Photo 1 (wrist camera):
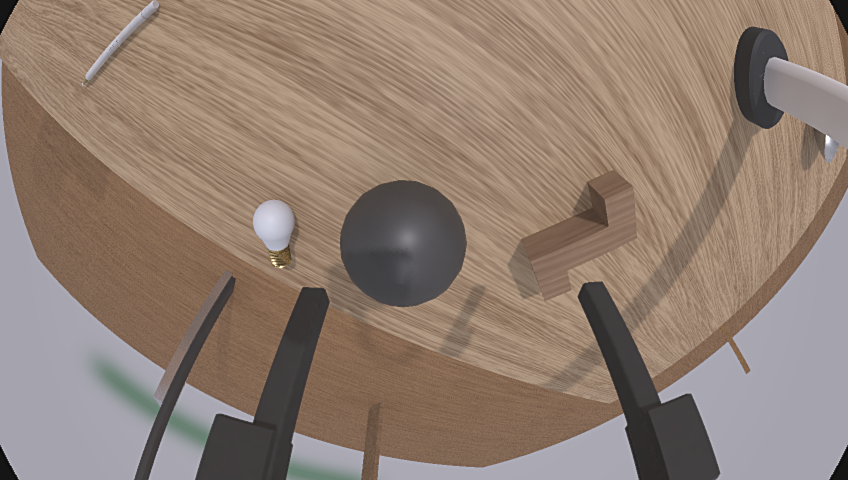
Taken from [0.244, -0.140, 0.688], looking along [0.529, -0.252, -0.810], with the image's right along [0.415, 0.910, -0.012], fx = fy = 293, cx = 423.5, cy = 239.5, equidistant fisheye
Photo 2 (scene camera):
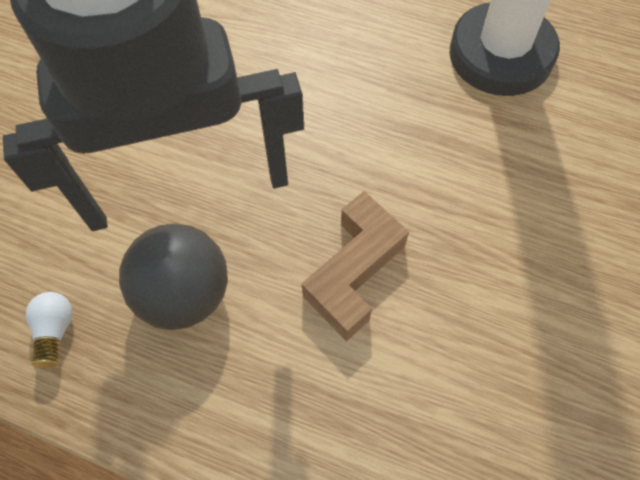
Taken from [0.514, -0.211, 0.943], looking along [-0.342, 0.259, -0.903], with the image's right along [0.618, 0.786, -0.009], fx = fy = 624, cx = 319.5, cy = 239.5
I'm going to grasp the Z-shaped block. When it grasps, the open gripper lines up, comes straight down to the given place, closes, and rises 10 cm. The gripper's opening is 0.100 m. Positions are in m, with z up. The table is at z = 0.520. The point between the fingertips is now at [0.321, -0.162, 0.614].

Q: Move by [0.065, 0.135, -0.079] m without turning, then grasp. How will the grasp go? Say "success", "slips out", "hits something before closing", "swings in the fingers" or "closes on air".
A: success

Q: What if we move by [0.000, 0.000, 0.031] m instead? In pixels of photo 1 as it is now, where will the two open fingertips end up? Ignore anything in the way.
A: [306, 365] and [608, 354]

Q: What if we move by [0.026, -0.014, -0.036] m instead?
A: [352, 285] and [535, 282]

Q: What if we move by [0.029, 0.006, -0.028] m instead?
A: [384, 289] and [574, 283]

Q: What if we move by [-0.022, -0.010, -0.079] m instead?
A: [330, 175] and [503, 172]

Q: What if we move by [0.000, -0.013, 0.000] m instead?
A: [303, 303] and [549, 301]

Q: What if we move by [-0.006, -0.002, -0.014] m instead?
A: [324, 264] and [563, 260]

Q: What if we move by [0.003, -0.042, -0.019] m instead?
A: [279, 291] and [479, 294]
